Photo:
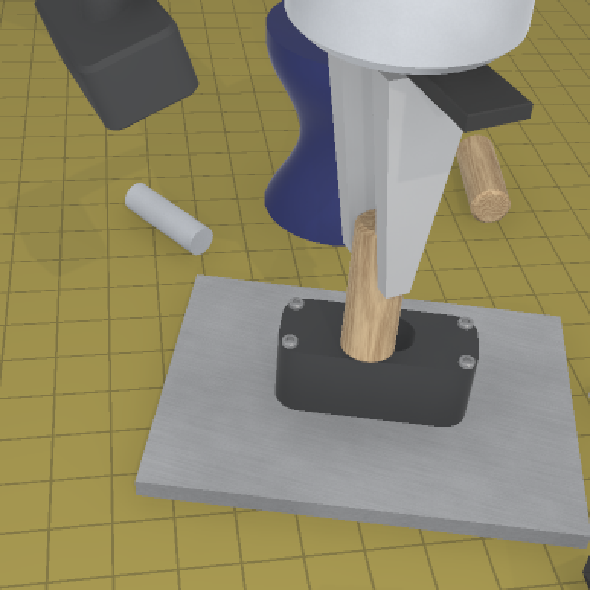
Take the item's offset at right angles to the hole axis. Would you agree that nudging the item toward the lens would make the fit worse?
Yes

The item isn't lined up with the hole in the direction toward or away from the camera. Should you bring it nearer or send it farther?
Farther

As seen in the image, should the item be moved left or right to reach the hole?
Right

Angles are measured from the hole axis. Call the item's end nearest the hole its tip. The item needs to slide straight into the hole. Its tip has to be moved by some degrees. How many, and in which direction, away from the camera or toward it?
6 degrees, away from the camera.
